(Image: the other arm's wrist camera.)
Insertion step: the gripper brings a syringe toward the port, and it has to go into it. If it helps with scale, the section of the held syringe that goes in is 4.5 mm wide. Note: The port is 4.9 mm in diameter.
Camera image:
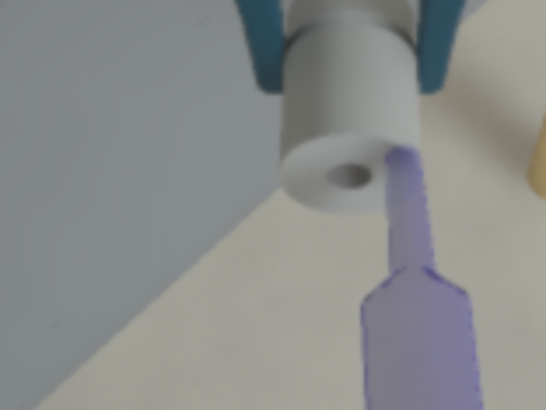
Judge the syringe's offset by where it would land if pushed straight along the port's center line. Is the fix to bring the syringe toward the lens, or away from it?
Away from the lens, 4.4 mm.
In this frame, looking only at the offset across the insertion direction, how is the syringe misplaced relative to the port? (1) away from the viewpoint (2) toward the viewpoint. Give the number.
2
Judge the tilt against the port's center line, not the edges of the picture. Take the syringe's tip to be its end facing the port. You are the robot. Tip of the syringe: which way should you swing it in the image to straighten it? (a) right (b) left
a
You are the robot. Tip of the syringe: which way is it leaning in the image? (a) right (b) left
b
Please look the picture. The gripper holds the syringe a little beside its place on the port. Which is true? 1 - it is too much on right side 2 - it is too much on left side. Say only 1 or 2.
1
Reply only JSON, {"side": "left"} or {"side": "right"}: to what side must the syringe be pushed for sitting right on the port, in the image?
{"side": "left"}
